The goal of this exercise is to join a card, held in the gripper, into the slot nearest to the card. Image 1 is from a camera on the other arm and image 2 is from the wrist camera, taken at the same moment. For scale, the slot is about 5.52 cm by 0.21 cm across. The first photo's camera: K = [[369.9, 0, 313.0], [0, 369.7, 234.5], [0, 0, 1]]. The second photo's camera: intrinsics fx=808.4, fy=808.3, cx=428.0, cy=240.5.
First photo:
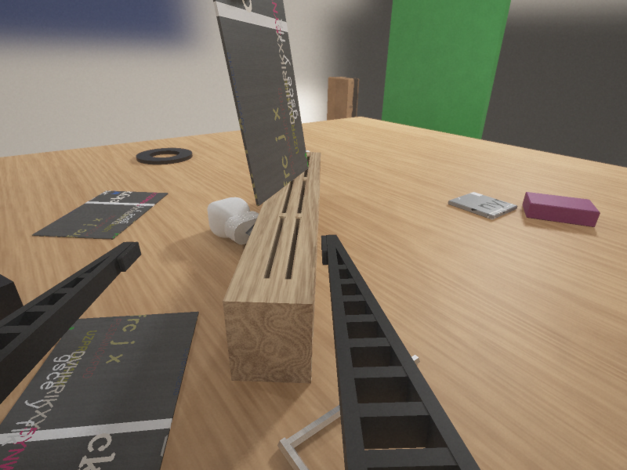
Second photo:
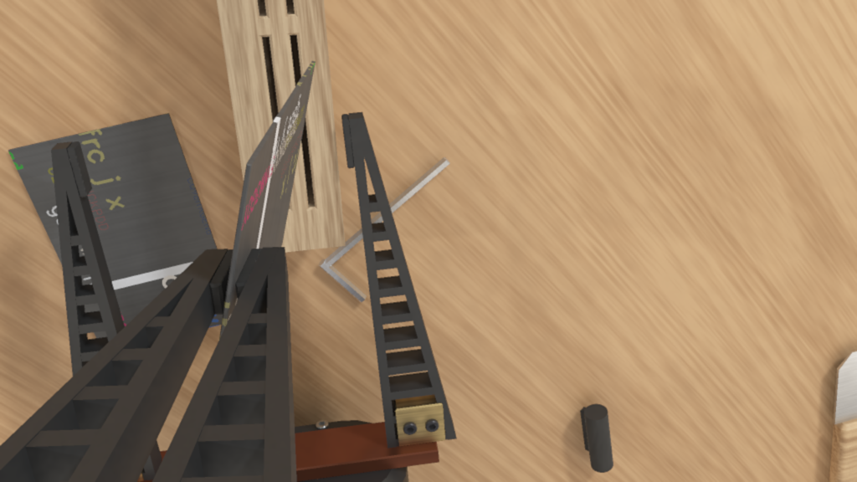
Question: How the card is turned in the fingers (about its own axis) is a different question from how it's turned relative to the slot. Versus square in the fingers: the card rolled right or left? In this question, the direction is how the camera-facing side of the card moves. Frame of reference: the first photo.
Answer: left
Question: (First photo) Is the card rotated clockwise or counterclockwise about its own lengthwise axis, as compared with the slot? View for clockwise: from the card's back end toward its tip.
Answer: clockwise
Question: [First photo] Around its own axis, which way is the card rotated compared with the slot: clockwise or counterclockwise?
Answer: clockwise
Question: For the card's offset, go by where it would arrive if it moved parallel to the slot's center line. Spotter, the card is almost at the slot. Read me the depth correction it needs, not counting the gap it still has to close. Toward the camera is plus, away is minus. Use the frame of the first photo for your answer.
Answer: +0.9 mm
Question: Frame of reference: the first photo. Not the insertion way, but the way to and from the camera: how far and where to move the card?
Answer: 0.9 mm closer to the camera
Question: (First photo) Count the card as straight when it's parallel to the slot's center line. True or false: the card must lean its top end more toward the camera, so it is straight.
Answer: True
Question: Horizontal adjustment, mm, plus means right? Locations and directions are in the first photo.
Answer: 2.6 mm
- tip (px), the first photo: [286, 184]
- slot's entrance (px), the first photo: [293, 243]
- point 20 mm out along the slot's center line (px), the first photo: [293, 199]
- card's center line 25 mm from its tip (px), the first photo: [275, 119]
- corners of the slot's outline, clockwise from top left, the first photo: [295, 217], [300, 217], [290, 277], [284, 277]
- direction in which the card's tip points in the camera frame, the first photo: [0.15, 0.92, 0.37]
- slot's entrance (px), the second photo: [303, 126]
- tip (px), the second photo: [296, 156]
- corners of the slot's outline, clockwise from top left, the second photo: [289, 36], [297, 36], [315, 206], [308, 207]
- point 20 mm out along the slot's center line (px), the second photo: [305, 150]
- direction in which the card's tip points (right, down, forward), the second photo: [0.00, -0.40, 0.92]
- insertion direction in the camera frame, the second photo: [-0.17, -0.46, 0.87]
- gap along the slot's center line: 0.0260 m
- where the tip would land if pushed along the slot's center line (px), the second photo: [294, 125]
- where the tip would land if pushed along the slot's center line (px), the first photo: [287, 242]
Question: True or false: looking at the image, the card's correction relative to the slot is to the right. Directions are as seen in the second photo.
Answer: True
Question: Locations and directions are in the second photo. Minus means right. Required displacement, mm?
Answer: -2.6 mm
